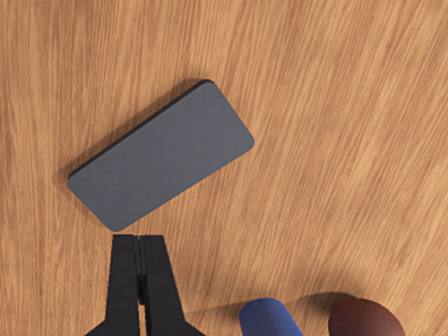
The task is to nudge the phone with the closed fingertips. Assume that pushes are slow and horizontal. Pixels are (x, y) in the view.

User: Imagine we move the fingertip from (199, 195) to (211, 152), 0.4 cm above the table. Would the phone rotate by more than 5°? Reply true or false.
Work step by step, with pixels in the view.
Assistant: In the view, it goes mostly up.
The center of mass is at (157, 161).
The push's line passes right of the center of mass.
Pushing up, right of the center of mass, turns it counterclockwise.
Answer: true
